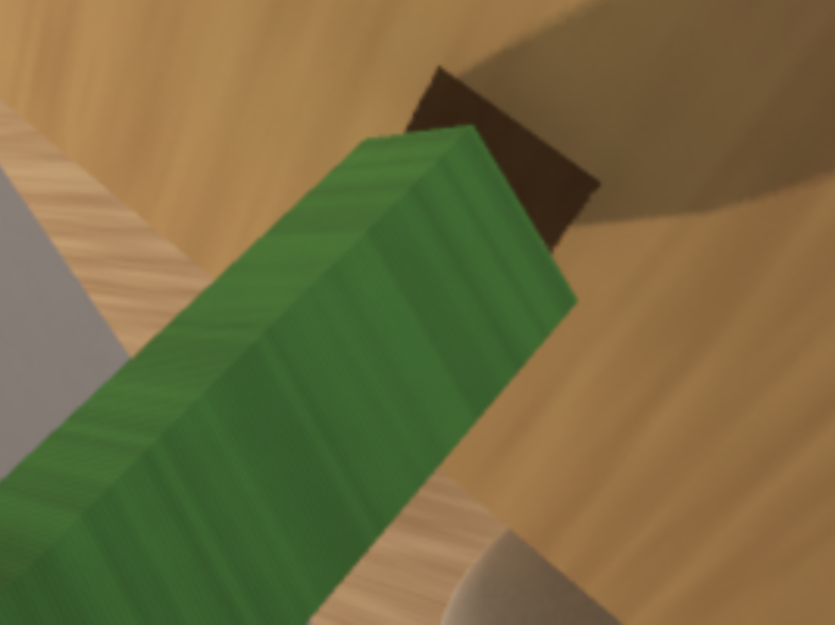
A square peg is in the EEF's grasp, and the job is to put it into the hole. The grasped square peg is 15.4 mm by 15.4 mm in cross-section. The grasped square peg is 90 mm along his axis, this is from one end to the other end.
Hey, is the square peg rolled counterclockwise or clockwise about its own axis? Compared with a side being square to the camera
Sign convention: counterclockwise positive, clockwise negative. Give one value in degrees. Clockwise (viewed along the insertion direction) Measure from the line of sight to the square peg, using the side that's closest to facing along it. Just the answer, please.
-22
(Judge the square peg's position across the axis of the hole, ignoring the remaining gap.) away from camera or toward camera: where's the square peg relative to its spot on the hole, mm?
toward camera, 1.4 mm
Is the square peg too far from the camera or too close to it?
Too close to the camera, by 1.4 mm.
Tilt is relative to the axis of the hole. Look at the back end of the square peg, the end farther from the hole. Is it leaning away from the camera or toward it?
Toward it
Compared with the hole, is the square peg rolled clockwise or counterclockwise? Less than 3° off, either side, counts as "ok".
Clockwise
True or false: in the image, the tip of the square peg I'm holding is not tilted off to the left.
True
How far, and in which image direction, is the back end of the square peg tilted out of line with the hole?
11° to the left
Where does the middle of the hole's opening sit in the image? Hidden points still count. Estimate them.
[492, 165]
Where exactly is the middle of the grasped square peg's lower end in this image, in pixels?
[466, 215]
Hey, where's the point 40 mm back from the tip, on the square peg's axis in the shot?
[124, 572]
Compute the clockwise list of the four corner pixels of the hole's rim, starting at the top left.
[438, 64], [602, 183], [545, 264], [394, 150]
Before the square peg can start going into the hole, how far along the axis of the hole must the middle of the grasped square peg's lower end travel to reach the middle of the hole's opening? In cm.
0.63 cm
